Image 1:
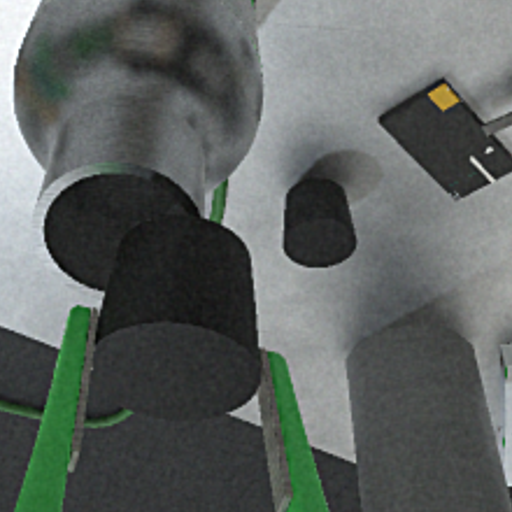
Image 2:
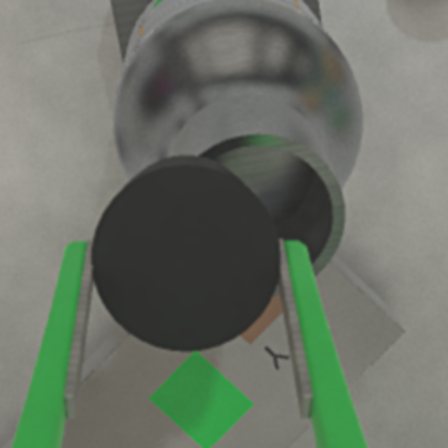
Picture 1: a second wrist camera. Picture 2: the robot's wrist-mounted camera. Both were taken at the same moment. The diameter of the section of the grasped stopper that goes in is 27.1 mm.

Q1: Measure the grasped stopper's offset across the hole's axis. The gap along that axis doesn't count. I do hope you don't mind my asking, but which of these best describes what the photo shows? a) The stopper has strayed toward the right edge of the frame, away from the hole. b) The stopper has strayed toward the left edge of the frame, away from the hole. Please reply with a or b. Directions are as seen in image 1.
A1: a
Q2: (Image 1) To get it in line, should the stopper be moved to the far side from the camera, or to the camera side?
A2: To the camera side, 2.5 mm.
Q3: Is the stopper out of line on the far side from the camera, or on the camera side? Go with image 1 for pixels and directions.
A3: On the far side from the camera, 2.5 mm.
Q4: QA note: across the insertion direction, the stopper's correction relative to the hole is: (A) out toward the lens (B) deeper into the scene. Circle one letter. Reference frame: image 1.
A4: A
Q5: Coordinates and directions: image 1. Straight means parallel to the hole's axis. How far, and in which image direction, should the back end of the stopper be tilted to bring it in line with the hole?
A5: 2° to the right
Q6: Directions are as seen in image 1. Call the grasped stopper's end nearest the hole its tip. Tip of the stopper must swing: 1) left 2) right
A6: 1
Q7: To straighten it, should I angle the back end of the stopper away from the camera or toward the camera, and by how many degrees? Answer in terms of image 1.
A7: Toward the camera, 11 degrees
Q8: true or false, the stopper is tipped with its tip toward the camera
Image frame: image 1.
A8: true
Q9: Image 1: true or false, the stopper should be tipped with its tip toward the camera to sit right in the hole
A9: false
